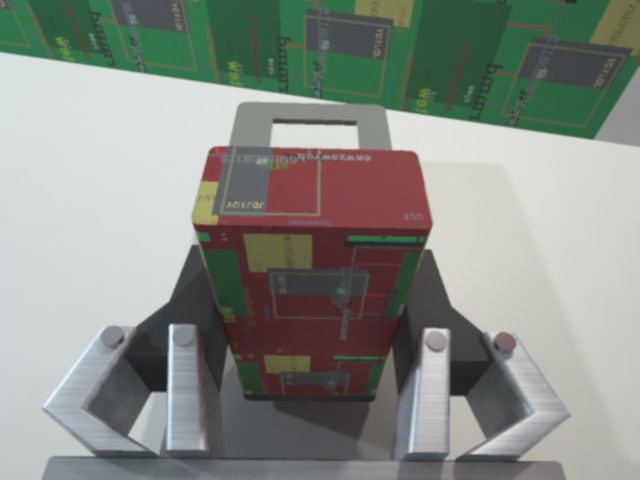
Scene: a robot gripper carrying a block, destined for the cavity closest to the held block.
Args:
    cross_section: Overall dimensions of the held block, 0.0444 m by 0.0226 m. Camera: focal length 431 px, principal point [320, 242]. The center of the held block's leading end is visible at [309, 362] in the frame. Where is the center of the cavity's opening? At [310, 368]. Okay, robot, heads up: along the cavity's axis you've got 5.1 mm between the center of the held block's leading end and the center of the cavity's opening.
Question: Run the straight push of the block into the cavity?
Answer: Yes. It's lined up and straight, so guide it straight in.

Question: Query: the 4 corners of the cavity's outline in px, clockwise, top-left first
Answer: [249, 337], [371, 338], [376, 402], [242, 400]

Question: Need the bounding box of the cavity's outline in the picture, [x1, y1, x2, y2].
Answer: [242, 337, 376, 402]

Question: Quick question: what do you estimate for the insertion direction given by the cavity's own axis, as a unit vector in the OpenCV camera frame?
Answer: [-0.03, 0.64, 0.77]

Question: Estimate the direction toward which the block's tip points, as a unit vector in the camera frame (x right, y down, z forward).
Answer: [-0.03, 0.64, 0.77]

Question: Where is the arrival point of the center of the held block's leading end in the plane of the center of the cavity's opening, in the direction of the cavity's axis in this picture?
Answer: [309, 368]
